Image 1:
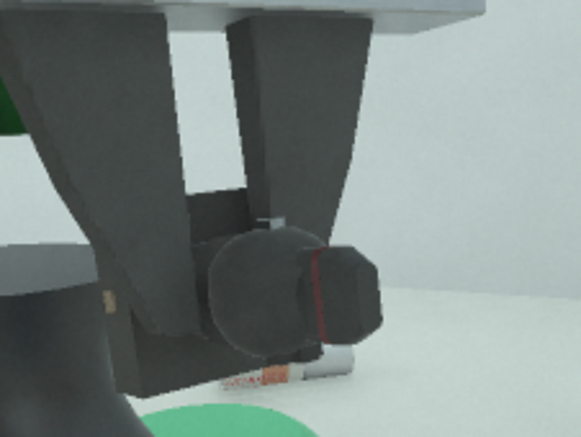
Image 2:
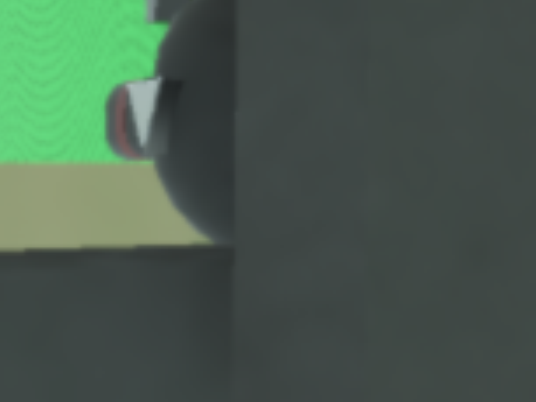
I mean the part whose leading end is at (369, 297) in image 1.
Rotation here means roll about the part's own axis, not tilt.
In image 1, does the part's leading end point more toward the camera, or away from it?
Toward
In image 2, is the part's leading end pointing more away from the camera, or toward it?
Away
